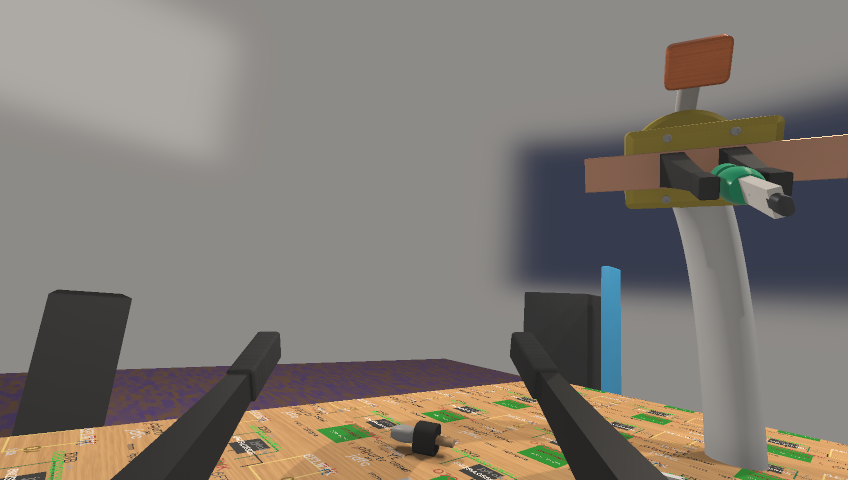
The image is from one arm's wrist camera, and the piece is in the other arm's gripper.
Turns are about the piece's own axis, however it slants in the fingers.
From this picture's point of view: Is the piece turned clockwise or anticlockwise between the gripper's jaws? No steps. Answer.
Anticlockwise
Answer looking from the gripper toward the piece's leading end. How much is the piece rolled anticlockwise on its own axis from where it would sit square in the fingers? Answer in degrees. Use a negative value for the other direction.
-15
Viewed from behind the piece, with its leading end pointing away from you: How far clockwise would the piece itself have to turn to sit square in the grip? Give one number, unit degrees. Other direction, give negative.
-15
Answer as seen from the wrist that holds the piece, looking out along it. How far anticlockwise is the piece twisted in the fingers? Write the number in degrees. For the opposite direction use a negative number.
-15
